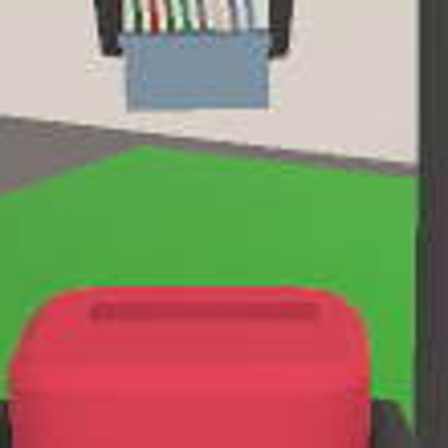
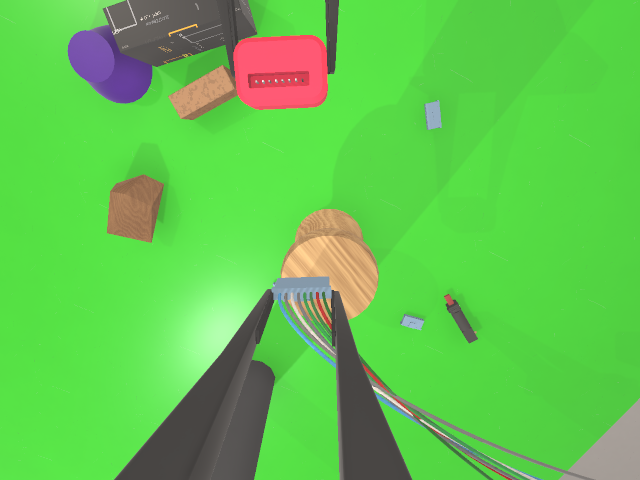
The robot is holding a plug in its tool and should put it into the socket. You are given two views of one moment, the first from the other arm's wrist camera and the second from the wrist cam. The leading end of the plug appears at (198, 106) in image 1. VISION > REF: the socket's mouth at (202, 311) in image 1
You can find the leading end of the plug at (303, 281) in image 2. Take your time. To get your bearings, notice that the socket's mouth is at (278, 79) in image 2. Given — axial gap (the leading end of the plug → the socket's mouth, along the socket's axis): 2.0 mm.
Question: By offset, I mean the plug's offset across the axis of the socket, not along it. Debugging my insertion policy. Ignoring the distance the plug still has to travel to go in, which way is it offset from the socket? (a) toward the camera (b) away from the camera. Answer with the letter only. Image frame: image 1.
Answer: b
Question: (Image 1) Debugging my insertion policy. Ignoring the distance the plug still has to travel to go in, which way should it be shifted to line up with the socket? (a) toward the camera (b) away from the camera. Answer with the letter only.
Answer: a
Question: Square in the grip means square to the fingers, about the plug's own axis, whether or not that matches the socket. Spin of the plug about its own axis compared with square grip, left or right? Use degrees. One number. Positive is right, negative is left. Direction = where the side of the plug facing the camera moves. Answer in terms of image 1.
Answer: 3
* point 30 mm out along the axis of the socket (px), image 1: (197, 71)
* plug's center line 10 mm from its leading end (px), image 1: (196, 55)
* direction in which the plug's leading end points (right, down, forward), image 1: [0.01, 0.94, 0.34]
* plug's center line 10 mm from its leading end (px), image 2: (302, 289)
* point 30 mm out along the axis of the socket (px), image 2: (266, 62)
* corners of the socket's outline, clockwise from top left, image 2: (247, 73), (309, 70), (309, 85), (248, 88)
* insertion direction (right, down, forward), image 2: [0.02, -0.27, 0.96]
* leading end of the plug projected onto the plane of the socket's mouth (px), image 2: (303, 280)
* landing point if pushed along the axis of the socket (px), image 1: (198, 117)
